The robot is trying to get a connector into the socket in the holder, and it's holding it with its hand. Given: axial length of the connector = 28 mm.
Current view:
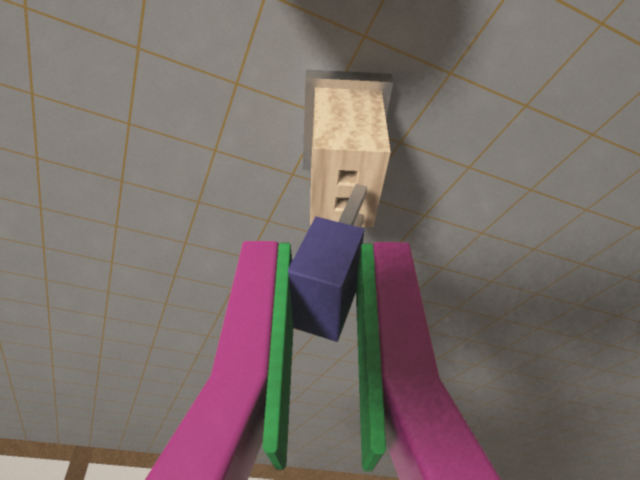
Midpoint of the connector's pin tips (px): [359, 203]
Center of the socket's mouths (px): [346, 191]
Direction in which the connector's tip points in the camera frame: [0.33, -0.68, 0.66]
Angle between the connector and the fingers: 21°
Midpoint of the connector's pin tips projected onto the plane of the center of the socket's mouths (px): [358, 192]
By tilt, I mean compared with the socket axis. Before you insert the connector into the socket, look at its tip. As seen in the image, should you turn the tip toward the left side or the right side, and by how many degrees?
The left side, 19 degrees
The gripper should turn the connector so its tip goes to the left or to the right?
So the tip goes to the left.
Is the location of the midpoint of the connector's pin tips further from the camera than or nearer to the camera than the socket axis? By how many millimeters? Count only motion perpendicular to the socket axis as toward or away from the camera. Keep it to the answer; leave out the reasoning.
0 mm
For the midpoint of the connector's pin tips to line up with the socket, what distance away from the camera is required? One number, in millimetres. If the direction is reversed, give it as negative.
0
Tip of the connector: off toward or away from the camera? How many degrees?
Away, 6°
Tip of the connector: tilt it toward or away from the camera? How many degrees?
Toward, 6°
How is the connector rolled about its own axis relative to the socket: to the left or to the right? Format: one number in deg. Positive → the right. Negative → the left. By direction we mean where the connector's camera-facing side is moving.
-3
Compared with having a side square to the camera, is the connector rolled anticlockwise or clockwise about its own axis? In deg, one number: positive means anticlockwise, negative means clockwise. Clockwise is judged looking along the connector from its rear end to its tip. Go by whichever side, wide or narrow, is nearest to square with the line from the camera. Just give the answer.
13
